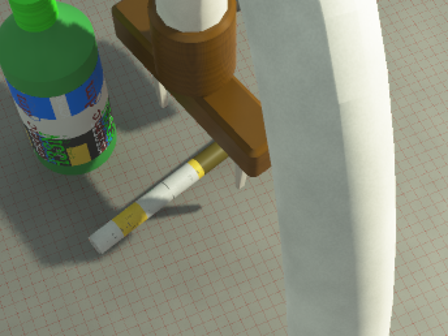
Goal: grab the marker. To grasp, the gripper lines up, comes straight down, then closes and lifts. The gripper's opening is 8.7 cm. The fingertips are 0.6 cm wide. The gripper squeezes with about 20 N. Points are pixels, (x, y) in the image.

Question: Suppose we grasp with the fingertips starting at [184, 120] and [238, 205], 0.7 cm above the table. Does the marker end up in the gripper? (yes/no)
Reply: yes
